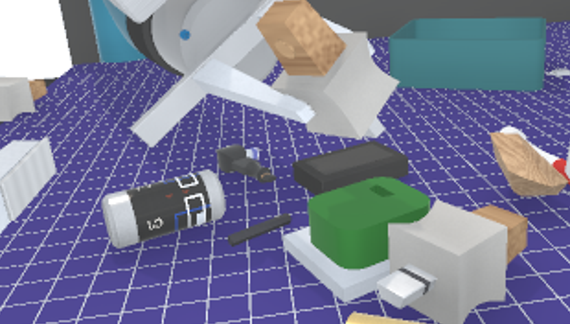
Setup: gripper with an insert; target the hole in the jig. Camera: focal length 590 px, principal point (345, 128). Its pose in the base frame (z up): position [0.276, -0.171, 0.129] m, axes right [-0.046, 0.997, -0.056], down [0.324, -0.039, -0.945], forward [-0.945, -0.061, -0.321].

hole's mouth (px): (380, 191)
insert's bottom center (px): (371, 132)
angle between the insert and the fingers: 90°
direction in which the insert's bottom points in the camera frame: [0.52, 0.64, 0.56]
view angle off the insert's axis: 54°
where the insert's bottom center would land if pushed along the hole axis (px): (374, 188)
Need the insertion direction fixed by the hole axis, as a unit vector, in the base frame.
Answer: [0.00, 0.00, -1.00]
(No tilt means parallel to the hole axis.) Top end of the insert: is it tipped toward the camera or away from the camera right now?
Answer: toward
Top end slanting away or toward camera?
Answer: toward
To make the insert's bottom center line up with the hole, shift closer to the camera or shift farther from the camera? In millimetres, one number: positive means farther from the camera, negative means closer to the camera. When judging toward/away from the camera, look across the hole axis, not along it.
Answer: -3.3
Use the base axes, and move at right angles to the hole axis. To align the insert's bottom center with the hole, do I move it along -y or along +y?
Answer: +y
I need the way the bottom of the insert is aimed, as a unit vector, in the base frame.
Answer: [-0.35, 0.45, -0.82]
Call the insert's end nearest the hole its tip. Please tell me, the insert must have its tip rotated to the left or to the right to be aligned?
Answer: To the left.
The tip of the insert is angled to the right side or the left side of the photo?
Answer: It is angled to the right side.
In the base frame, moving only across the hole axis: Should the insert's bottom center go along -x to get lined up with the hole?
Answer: no
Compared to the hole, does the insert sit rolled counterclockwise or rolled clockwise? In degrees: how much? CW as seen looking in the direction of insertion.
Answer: Hard to tell from this view: somewhere between 10° counterclockwise and 38° counterclockwise. I'd look again from closer, or from another side.
